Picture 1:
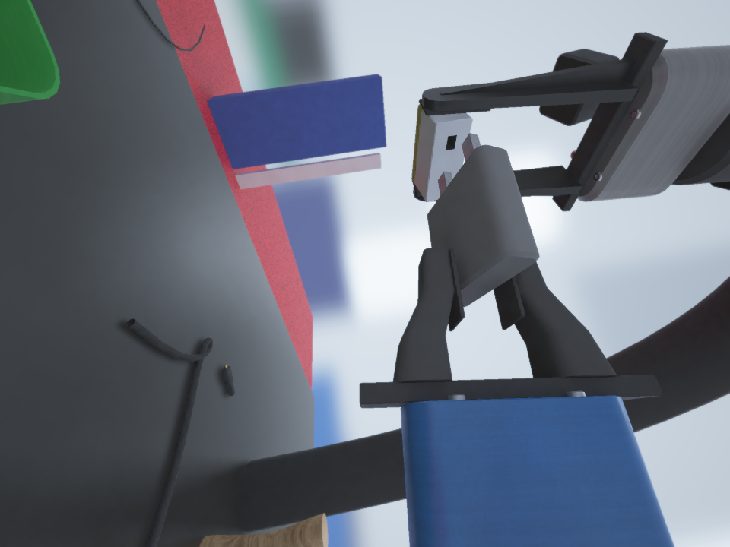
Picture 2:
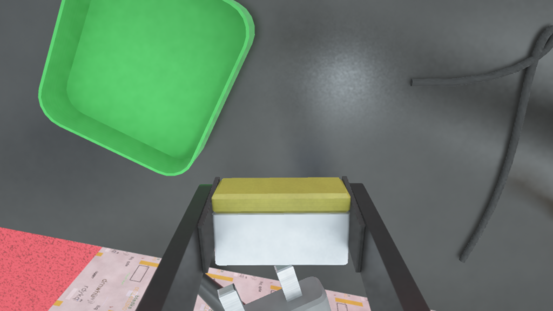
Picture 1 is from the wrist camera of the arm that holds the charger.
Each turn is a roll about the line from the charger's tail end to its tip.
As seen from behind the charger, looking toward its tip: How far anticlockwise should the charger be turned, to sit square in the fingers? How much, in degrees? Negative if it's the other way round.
16
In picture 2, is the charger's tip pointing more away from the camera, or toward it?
Toward
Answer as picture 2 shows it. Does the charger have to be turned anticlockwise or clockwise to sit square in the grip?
Clockwise
